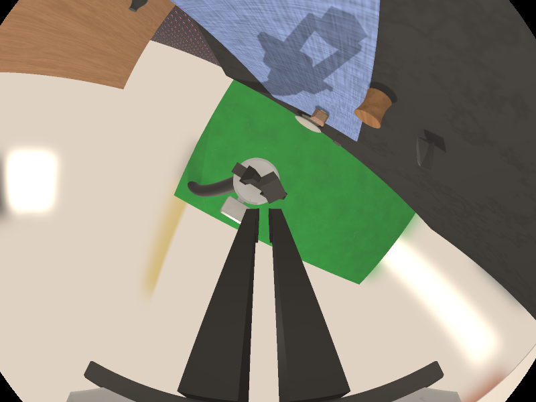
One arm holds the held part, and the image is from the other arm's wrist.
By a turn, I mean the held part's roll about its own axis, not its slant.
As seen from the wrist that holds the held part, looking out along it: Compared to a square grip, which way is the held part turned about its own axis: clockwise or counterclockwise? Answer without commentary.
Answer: counterclockwise

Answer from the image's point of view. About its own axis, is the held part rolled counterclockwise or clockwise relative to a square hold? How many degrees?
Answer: clockwise, 30 degrees

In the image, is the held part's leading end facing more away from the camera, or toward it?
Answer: toward

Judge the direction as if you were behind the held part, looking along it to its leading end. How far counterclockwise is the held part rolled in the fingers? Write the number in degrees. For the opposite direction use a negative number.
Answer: 30

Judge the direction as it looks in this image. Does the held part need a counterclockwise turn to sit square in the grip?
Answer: yes
